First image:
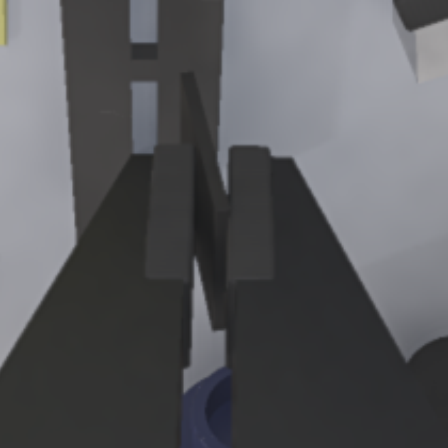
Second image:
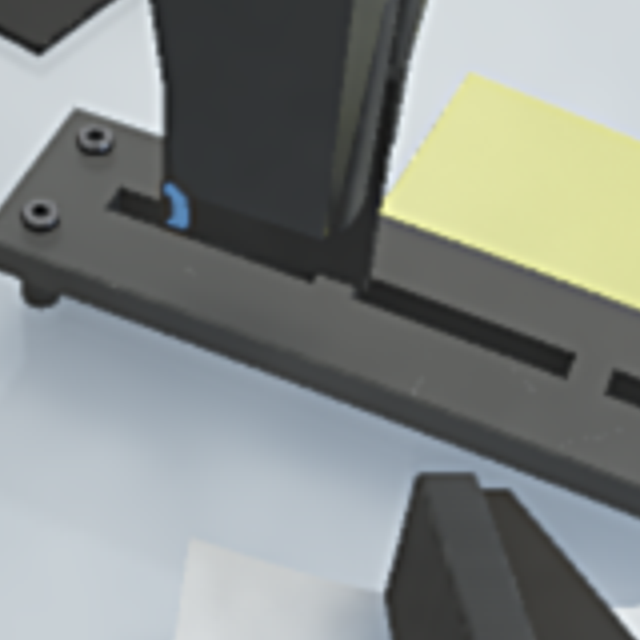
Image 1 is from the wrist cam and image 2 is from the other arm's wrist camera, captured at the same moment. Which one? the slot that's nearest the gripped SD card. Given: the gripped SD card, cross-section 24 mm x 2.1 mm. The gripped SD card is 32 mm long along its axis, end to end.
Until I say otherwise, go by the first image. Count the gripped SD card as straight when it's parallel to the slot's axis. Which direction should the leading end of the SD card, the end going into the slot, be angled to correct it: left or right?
right
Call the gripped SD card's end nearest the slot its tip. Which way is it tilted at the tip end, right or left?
left
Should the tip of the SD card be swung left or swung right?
It should be swung right.
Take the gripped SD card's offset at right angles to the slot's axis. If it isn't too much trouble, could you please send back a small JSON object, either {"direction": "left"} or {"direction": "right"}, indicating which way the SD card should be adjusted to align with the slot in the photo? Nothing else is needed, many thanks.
{"direction": "left"}
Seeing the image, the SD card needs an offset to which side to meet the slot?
The left
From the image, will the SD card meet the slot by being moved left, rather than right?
Yes
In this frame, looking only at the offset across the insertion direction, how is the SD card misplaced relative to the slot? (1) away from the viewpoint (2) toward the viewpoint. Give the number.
2
